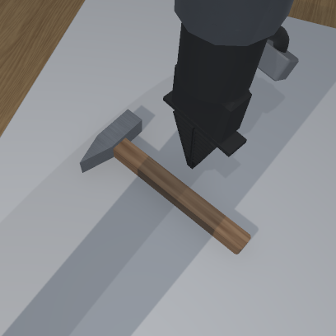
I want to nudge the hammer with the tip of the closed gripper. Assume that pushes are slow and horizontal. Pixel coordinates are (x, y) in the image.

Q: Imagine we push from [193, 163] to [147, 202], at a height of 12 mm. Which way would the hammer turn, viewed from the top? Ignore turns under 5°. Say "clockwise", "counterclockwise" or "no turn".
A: clockwise
